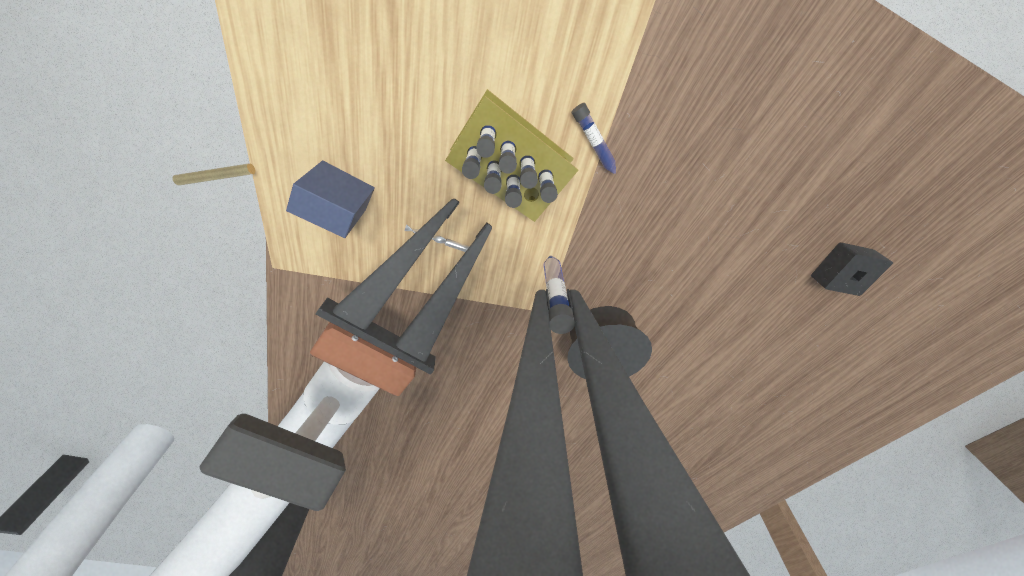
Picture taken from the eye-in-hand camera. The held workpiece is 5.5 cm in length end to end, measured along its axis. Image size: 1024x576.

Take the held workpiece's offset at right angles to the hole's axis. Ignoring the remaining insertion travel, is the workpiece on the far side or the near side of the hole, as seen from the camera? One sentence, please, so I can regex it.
It is on the far side.

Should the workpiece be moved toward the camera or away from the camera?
toward the camera

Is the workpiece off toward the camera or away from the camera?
away from the camera

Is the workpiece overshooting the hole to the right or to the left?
right

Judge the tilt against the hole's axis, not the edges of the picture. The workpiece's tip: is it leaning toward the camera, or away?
away
